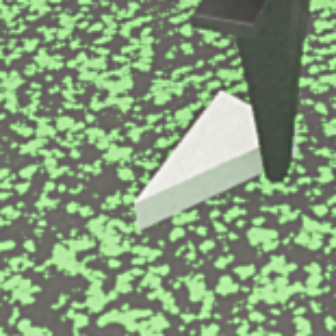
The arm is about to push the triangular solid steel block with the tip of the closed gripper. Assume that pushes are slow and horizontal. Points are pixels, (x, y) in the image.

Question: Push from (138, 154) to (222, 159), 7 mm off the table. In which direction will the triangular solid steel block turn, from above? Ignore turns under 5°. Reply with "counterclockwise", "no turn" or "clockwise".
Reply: counterclockwise
